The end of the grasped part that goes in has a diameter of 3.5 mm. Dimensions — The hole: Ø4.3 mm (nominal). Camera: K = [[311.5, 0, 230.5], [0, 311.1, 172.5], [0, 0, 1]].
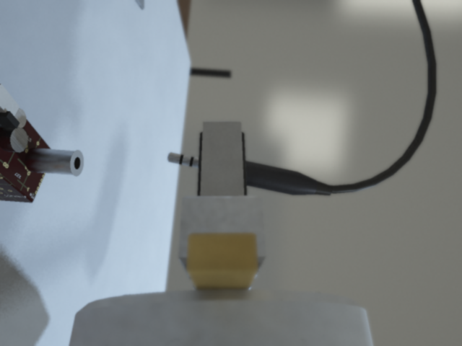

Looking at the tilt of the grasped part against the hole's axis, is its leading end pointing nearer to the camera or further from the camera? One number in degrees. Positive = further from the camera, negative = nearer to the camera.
-5

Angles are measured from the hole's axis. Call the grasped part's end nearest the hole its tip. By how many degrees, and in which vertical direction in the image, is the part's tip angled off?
8° up

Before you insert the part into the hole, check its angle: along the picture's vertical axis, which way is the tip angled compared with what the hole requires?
Up

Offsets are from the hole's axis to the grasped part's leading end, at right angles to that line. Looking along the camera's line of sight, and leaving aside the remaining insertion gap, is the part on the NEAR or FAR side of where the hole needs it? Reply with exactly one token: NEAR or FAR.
FAR
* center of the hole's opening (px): (77, 163)
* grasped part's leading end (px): (168, 156)
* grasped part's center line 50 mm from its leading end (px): (308, 186)
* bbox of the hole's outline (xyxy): [73, 156, 80, 169]
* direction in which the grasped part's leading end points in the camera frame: [-0.98, -0.20, -0.07]
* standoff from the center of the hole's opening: 29.9 mm
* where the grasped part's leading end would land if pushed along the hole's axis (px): (81, 150)
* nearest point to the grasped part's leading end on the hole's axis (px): (165, 169)
